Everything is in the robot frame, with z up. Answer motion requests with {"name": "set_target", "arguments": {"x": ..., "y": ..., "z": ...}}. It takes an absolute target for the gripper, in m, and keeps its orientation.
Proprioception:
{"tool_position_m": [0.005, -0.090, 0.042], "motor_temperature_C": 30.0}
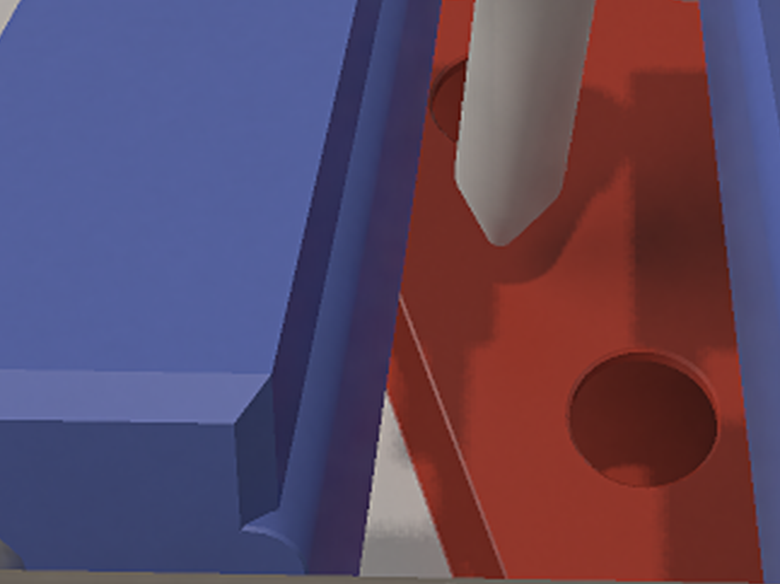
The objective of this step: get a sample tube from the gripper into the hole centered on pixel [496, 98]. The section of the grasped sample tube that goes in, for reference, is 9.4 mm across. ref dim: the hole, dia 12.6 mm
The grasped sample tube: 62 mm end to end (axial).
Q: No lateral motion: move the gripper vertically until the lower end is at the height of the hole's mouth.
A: {"name": "set_target", "arguments": {"x": 0.005, "y": -0.090, "z": 0.037}}

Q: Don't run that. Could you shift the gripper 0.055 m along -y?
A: {"name": "set_target", "arguments": {"x": 0.005, "y": -0.145, "z": 0.042}}
